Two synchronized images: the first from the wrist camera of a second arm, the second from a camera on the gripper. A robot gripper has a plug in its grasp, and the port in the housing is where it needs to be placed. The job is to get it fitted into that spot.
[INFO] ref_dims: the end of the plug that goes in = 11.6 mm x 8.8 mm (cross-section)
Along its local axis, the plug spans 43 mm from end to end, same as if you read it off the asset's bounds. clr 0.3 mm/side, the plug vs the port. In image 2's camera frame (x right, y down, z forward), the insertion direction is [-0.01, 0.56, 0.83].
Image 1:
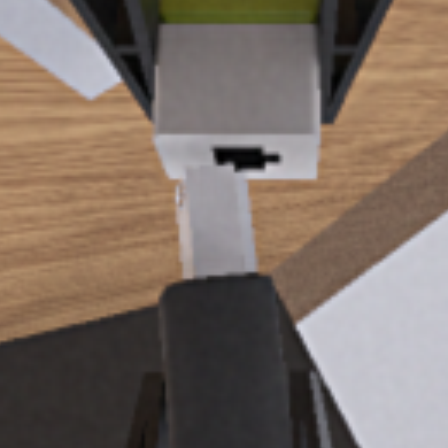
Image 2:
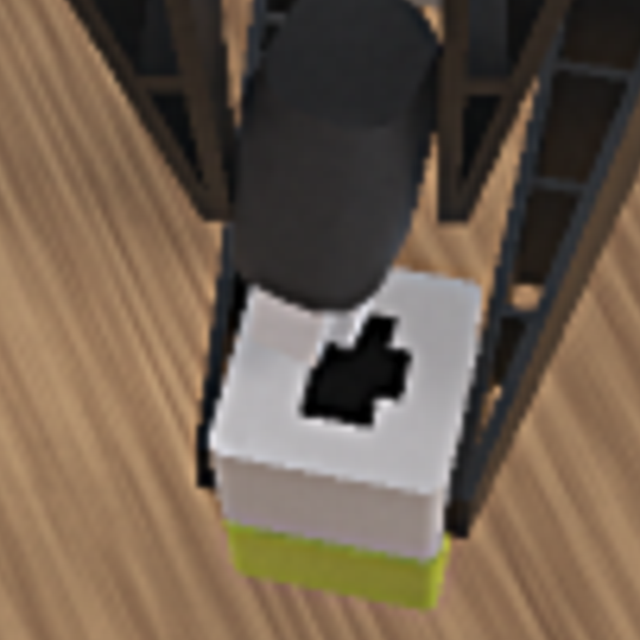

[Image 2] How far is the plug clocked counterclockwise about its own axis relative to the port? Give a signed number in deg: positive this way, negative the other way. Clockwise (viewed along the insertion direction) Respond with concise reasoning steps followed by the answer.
Across its tip, its midline runs from (266, 287) to (349, 324)
Matched to the port, that would run from (263, 294) to (352, 316)
So it's rolled about 12° clockwise
Final answer: -12
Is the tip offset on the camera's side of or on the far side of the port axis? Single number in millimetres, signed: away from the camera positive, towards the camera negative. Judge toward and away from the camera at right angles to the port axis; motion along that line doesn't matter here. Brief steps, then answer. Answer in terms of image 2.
Image 2: tip at (307, 305), port at (348, 365)
Image 1: tip at (203, 176), port at (239, 158)
Let g be the gap along the axis, d the offset away from image 2's camera, and s the offset to the right in image 2
s ≈ -3.5 mm
In image 2 it looks 5.9 mm out along the axis: 0.46 g + 0.89 d + 0.02 s = 5.9
In image 1 it looks 2.5 mm out along the axis: 0.96 g - 0.26 d - 0.09 s = 2.5
Solving: g = 3.6 mm, d = 4.9 mm
Final answer: 4.9
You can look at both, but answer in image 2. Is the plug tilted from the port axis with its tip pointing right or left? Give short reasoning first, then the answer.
Tip at (307, 305)
30 mm back along its center line: (336, 139)
If it were straight, that would be at (292, 128)
The difference has a component of 42.8 px right
At about 12.1 px/mm, that's 42.8 / 12.1 = 3.5 mm
Its back end leans asin(3.5 / 30) = 7° that way, so its tip points left
Final answer: left
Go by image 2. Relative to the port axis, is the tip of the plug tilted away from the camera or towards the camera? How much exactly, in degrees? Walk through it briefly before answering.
Tip at (307, 305)
30 mm back along its center line: (336, 139)
If it were straight, that would be at (292, 128)
The difference has a component of 12.8 px towards the camera
At about 9.96 px/mm, that's 12.8 / 9.96 = 1.3 mm
Its back end leans asin(1.3 / 30) = 2° that way, so its tip points away from the camera
Final answer: 2° away
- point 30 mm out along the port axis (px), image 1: (235, 377)
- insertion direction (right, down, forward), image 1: [0.00, -0.94, 0.35]
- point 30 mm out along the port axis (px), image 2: (340, 197)
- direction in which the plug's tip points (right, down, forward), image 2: [-0.13, 0.53, 0.84]
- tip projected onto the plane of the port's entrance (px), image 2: (309, 324)
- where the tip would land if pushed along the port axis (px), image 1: (204, 151)
